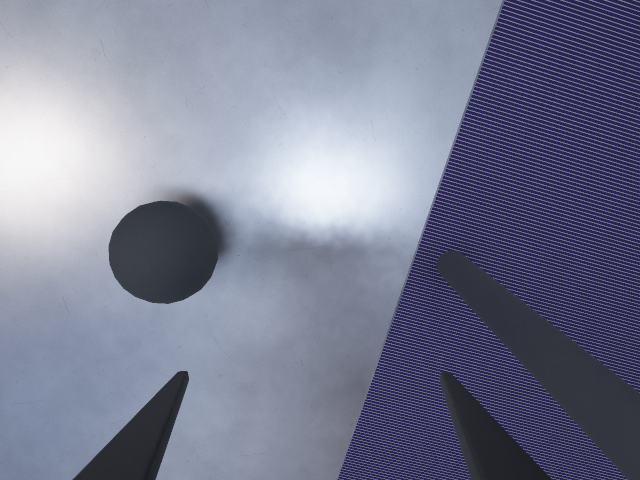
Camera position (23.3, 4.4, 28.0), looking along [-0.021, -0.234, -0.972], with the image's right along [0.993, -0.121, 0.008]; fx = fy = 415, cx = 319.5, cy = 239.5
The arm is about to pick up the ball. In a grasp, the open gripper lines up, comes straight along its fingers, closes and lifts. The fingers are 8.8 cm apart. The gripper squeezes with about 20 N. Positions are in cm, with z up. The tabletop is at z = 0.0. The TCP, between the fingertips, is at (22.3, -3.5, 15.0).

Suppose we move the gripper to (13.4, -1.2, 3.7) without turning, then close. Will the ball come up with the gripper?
Yes.

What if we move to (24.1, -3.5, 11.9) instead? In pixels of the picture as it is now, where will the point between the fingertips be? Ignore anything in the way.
(358, 330)

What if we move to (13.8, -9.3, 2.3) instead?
(202, 362)

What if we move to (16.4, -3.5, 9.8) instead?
(192, 328)

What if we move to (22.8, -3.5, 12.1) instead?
(326, 336)

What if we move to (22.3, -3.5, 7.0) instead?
(315, 293)

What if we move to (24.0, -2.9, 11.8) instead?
(352, 316)

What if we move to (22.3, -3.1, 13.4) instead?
(313, 343)
